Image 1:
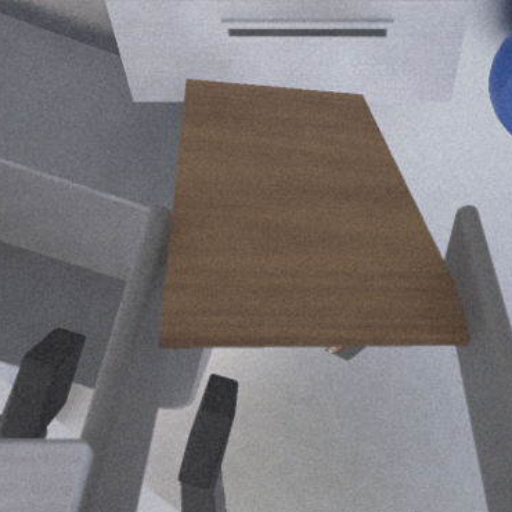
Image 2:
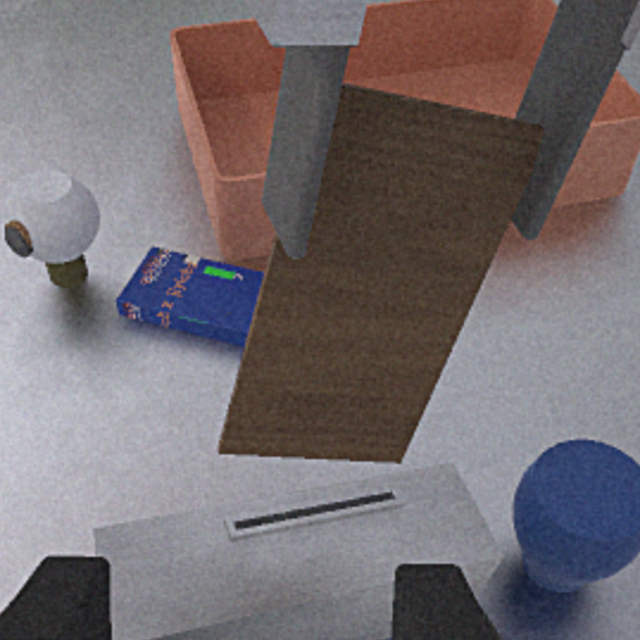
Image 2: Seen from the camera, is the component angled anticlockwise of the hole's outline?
No
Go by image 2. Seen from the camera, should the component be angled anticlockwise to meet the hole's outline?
Yes
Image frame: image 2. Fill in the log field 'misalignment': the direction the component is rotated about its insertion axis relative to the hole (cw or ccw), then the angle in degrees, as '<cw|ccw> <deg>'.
cw 9
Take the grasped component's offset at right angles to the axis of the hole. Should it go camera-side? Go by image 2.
No.
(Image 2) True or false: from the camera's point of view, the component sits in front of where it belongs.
True
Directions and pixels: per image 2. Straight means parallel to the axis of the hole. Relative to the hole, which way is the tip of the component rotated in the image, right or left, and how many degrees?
Left, 3 degrees
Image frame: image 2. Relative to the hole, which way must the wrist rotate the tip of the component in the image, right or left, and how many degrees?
Right, 3 degrees
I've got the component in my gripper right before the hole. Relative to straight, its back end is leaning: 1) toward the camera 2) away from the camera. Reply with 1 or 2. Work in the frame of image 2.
2
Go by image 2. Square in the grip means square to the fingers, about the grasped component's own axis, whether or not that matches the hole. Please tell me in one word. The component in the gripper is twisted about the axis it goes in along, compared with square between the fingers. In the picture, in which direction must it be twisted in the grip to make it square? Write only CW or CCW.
CCW
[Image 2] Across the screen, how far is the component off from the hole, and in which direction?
5.7 mm to the left
